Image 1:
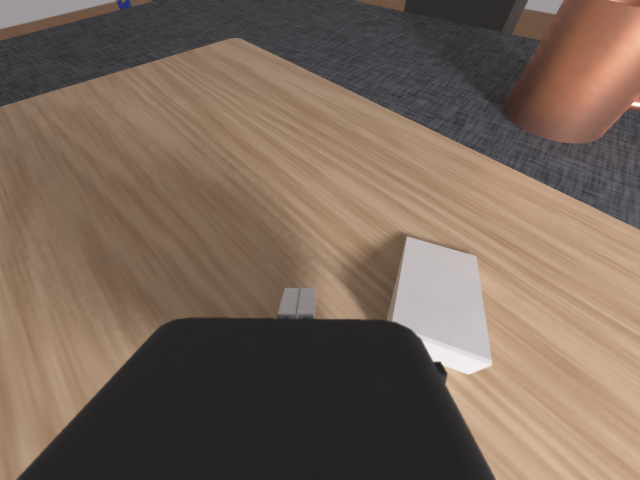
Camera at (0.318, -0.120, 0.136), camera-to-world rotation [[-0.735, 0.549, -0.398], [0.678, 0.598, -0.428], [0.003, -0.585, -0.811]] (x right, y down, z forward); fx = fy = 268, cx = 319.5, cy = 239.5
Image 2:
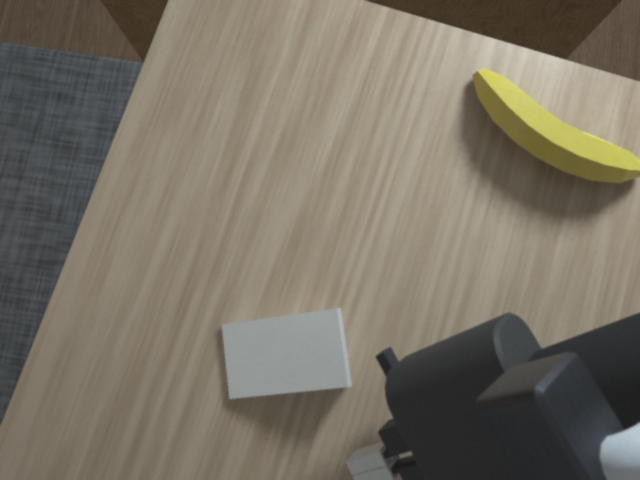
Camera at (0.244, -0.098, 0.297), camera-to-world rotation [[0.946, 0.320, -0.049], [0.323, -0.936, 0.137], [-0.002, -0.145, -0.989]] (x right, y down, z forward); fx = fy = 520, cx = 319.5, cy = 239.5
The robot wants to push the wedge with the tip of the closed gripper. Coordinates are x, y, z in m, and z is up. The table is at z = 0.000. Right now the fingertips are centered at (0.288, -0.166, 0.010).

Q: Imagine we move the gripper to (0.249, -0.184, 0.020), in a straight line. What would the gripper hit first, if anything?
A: Nothing

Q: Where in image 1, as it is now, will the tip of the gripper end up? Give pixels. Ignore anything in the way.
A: (332, 224)

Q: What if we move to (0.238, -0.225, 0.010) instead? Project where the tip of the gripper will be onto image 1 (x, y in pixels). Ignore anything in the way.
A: (300, 190)

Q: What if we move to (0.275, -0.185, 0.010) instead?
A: (295, 260)

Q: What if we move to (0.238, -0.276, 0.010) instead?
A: (257, 154)

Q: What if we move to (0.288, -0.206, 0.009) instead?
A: (255, 252)
